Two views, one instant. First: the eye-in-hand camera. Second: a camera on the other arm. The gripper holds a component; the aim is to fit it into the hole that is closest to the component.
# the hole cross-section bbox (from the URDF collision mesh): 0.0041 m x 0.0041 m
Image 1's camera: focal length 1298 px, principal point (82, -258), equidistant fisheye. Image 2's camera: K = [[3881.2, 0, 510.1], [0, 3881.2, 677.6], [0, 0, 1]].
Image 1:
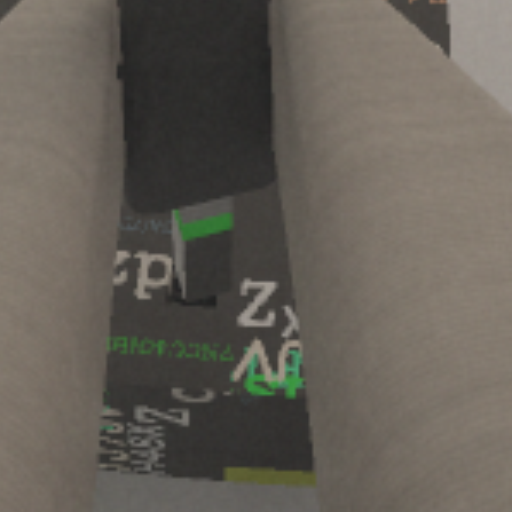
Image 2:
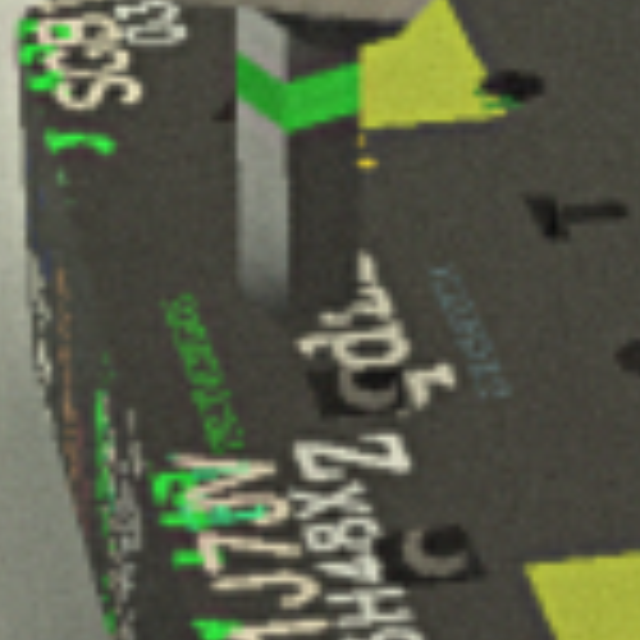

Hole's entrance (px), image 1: (193, 284)
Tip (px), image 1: (202, 279)
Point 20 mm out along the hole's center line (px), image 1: (188, 140)
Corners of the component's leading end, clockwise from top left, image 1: (174, 266), (218, 255), (231, 292), (186, 303)
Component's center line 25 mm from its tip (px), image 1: (196, 77)
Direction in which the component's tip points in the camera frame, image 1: [0.08, 0.83, 0.56]
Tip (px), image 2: (300, 298)
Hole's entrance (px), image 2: (360, 388)
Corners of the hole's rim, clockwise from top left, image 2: (304, 368), (396, 359), (416, 407), (323, 417)
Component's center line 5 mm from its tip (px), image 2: (300, 193)
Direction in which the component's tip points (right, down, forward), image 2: [-0.03, 0.82, 0.57]
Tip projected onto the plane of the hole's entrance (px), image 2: (301, 407)
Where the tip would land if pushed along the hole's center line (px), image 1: (203, 313)
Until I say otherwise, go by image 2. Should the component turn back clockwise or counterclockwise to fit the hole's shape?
clockwise
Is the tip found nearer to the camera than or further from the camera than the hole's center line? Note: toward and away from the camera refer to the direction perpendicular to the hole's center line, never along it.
Nearer
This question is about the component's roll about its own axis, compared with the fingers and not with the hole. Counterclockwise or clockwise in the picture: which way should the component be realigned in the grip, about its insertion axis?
clockwise
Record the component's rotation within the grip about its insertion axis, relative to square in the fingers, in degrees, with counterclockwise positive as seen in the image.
+15°
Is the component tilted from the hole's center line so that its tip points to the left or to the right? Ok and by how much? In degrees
0 degrees
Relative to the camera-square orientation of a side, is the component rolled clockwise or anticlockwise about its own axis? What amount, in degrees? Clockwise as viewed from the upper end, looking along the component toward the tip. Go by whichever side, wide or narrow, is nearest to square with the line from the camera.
Hard to tell from this view: probably between 7 degrees anticlockwise and 42 degrees anticlockwise. I'd look again from closer, or from another side.
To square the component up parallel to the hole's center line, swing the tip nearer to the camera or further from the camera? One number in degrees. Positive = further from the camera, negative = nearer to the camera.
0
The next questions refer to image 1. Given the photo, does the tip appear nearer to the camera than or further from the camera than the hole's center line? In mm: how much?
Nearer, 3 mm
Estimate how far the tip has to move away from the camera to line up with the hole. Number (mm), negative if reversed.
3
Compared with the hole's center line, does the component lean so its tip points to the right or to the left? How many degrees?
0 degrees
